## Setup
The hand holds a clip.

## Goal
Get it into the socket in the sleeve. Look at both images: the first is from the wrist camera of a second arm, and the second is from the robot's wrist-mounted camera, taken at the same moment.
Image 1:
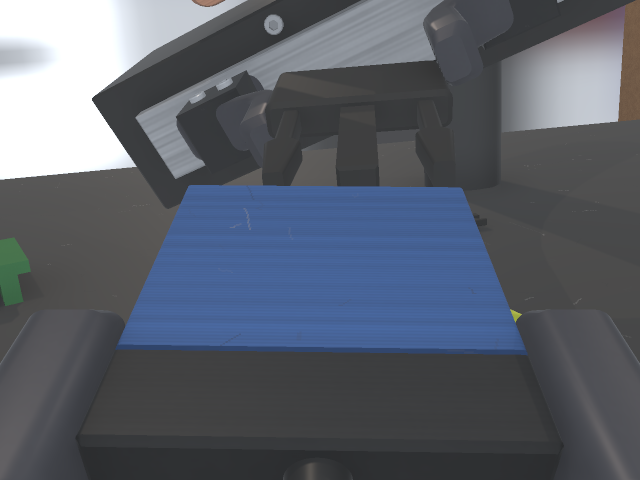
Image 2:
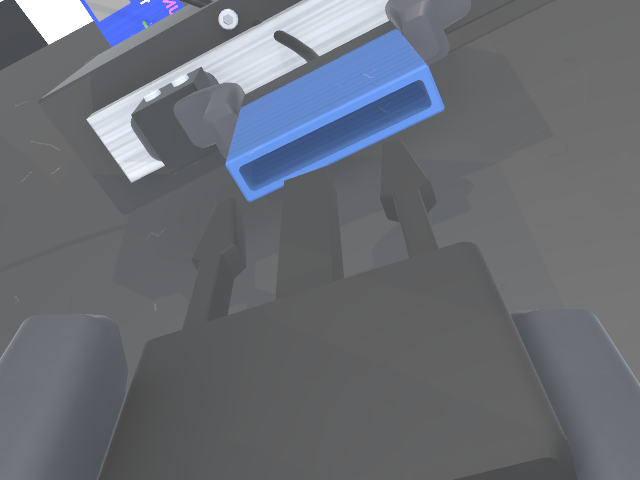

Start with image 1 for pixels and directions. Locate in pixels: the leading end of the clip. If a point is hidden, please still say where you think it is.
[357, 180]
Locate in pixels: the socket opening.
[324, 211]
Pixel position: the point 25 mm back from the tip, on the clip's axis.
[358, 122]
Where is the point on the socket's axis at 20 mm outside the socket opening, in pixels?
[326, 148]
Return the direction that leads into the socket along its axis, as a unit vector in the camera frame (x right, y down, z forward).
[-0.02, 0.53, -0.85]
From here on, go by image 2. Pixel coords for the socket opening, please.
[333, 137]
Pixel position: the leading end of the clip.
[310, 184]
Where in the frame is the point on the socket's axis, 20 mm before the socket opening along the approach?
[341, 191]
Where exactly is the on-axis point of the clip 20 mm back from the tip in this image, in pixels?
[311, 265]
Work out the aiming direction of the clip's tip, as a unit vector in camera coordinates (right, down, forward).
[-0.02, -0.53, 0.85]
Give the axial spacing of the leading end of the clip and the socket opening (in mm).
11.0
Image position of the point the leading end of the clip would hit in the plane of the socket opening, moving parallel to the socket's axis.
[309, 156]
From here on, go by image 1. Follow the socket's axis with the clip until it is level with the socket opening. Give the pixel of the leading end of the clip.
[360, 218]
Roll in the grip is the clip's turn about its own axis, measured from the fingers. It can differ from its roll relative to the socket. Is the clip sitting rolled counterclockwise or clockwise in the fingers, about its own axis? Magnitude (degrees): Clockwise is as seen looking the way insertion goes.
21° counterclockwise
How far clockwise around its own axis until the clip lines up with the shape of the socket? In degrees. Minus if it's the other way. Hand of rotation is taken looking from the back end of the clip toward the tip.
-6
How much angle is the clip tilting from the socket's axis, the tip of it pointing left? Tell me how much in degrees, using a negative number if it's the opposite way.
+2
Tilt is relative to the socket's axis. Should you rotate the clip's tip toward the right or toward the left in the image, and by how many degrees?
Toward the right, 2°
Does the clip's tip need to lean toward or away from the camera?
It needs to lean away from the camera.
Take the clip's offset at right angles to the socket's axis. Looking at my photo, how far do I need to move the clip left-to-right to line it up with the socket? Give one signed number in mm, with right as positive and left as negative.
-4.6 mm
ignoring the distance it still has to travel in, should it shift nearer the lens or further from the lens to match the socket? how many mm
nearer the lens, 1.2 mm
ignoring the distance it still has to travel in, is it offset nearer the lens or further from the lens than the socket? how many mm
further from the lens, 1.2 mm
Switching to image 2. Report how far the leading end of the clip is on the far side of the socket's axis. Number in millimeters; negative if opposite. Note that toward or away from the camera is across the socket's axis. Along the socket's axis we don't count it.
+2.6
